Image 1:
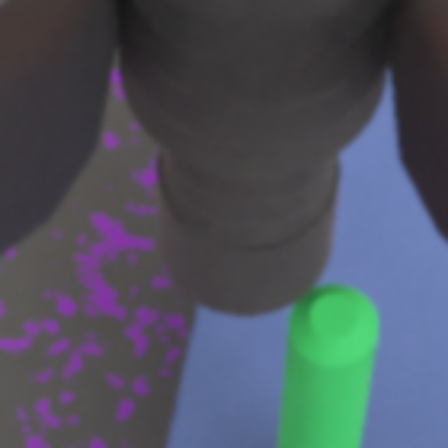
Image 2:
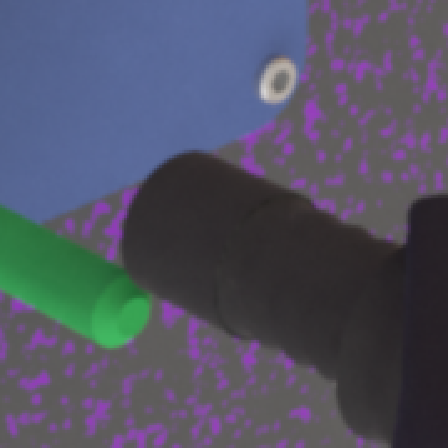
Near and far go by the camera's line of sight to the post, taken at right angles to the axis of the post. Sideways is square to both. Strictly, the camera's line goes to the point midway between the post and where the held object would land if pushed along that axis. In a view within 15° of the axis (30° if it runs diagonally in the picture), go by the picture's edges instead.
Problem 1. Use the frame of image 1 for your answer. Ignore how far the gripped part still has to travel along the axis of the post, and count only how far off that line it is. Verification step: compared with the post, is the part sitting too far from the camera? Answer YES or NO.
YES

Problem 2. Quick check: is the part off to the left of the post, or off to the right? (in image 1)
It's off to the left.

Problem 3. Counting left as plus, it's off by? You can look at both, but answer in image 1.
5.8 mm
